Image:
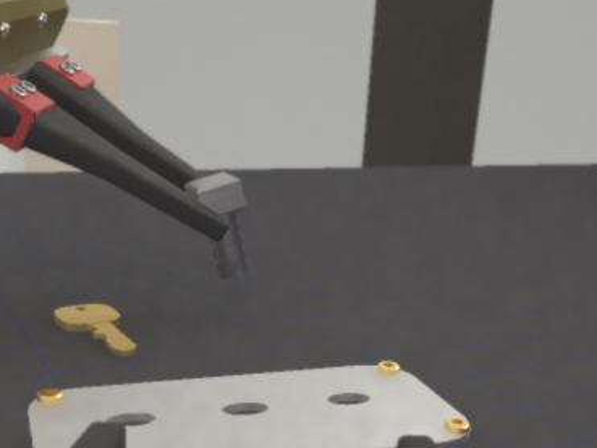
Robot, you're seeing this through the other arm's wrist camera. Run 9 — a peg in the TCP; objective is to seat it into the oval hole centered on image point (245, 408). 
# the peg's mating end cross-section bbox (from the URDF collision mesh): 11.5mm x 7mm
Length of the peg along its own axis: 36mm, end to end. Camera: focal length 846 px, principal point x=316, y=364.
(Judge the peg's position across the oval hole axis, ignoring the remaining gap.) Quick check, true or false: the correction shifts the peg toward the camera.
True

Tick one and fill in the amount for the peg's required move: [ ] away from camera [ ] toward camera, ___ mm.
Toward camera, 116.1 mm

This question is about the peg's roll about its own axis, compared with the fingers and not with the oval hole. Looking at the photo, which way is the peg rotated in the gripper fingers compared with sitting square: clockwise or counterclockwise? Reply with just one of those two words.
counterclockwise

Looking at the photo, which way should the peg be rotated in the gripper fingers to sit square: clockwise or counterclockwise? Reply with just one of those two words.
clockwise

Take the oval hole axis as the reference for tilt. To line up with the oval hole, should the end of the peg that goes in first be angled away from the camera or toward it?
toward

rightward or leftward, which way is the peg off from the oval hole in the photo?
leftward

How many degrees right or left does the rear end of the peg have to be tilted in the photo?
15° right.

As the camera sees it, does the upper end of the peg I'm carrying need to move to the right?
Yes

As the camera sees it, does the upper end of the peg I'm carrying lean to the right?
No
